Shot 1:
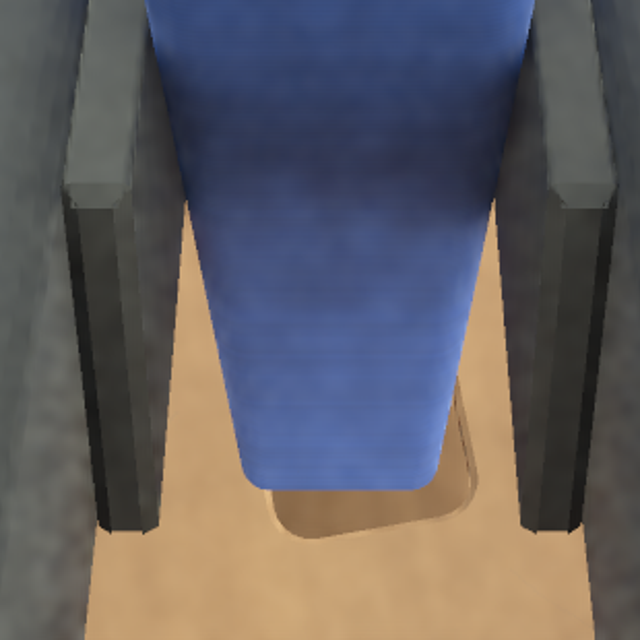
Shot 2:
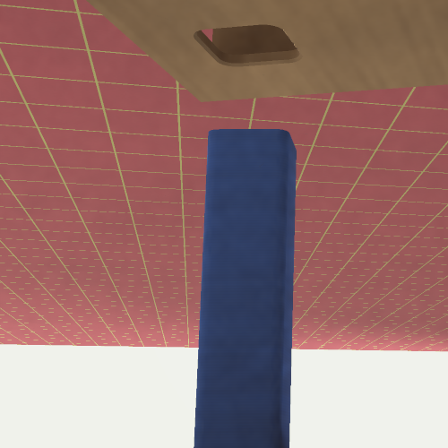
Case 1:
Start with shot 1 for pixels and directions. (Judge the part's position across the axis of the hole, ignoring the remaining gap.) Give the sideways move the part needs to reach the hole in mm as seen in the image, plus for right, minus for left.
+1.2 mm
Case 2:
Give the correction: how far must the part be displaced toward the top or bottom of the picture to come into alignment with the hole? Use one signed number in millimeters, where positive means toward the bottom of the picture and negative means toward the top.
-1.2 mm
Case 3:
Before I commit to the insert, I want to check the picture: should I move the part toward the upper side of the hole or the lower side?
Move it toward the upper side in the picture.
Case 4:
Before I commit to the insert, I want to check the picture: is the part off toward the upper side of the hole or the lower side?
It's off toward the lower side in the picture.
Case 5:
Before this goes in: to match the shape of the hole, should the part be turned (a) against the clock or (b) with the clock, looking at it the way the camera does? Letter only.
a
